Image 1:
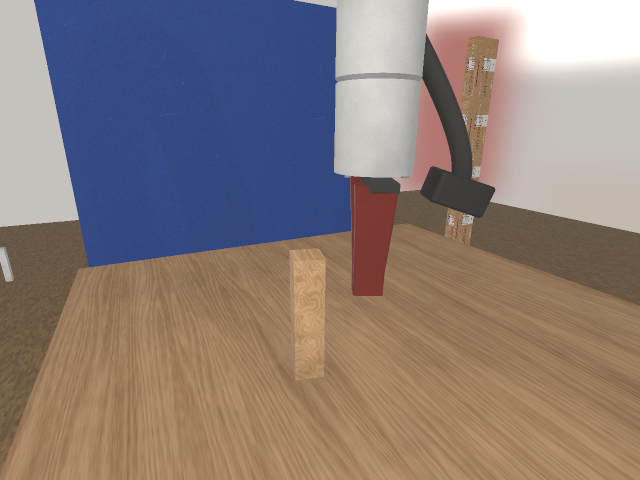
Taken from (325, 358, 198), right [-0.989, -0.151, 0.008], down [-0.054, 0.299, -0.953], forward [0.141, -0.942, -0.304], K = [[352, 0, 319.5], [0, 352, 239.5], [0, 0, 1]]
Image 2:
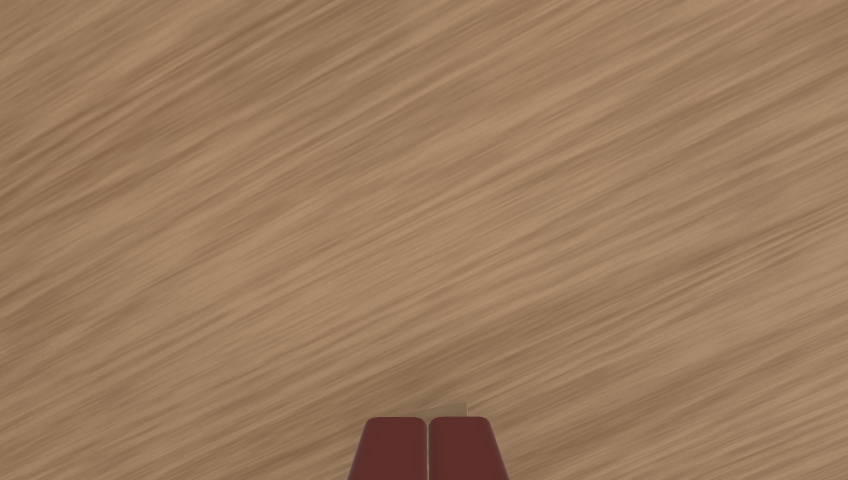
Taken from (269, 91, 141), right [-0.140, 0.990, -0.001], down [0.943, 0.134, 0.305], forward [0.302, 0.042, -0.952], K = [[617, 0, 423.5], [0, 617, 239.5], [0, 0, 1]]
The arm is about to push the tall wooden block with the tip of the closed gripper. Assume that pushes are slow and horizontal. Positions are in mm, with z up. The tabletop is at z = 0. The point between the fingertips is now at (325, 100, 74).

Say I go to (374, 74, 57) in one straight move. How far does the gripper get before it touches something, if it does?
About 31 mm

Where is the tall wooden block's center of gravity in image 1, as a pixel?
(307, 314)
